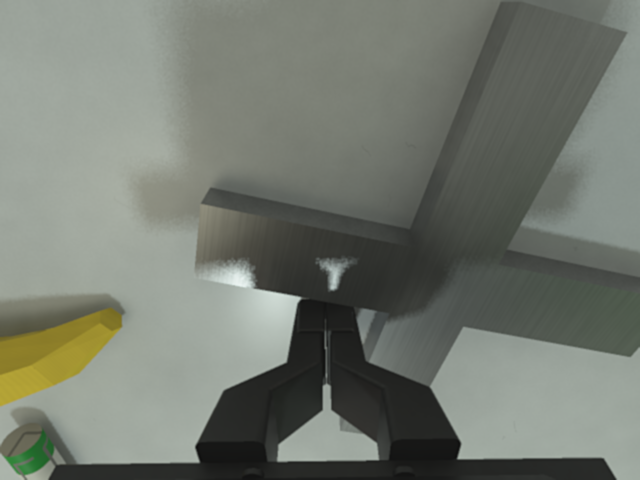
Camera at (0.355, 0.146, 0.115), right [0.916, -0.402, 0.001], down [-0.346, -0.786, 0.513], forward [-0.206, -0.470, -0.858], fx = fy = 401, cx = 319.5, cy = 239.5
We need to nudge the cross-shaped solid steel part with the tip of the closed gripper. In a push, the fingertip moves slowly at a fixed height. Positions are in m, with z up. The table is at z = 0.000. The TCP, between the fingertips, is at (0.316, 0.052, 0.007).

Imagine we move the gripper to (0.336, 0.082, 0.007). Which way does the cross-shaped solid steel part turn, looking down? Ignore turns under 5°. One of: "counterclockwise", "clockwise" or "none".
clockwise

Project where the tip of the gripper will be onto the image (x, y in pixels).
(346, 244)
